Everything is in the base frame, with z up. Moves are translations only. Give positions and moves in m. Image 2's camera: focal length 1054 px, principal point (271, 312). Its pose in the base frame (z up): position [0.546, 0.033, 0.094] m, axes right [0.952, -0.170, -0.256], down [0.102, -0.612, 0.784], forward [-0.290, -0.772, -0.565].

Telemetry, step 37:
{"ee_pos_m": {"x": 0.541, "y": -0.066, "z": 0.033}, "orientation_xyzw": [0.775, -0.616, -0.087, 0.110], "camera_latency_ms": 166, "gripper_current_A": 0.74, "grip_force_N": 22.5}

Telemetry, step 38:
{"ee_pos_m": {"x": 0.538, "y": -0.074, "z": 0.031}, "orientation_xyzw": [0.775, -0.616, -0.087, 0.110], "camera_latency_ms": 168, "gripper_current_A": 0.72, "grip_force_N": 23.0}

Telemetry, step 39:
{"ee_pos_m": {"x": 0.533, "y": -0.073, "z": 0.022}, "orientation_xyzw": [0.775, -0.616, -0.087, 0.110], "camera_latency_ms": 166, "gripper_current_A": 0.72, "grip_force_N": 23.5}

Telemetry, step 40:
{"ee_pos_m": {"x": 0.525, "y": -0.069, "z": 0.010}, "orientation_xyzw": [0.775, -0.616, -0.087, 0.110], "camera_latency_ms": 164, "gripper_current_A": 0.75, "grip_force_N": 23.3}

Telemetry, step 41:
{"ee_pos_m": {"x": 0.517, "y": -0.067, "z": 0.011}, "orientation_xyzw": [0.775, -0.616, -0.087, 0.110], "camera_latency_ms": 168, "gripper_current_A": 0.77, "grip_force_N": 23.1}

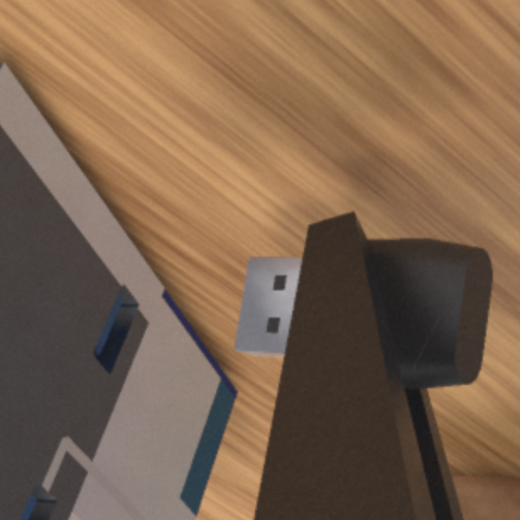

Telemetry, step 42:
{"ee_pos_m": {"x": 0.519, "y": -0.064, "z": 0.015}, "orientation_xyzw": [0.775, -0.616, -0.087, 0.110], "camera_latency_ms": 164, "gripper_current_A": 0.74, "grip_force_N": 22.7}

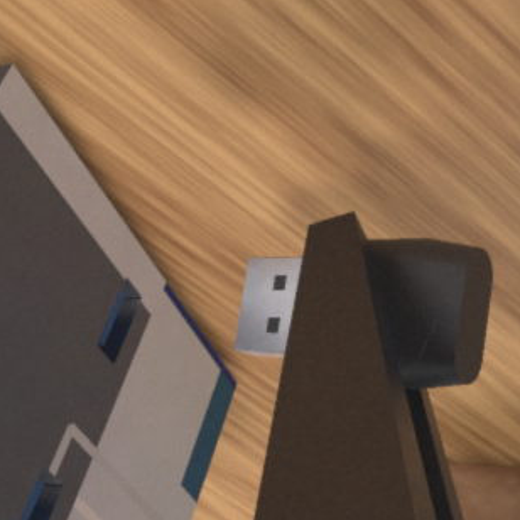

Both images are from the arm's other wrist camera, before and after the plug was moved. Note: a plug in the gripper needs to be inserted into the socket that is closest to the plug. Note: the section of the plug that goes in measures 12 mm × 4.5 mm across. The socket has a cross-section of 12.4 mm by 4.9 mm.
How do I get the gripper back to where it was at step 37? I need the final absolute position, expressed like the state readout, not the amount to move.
{"x": 0.541, "y": -0.066, "z": 0.033}

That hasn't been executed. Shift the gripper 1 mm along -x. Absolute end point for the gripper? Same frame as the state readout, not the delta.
{"x": 0.518, "y": -0.064, "z": 0.015}
